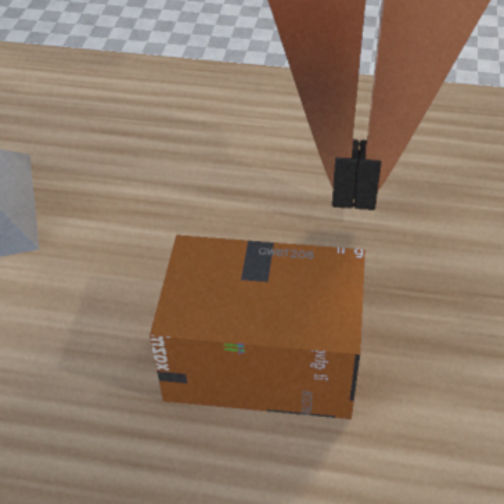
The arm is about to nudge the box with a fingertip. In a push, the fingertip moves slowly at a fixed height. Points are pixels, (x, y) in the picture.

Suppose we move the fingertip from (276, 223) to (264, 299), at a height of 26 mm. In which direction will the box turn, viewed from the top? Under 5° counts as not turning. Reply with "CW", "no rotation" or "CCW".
no rotation
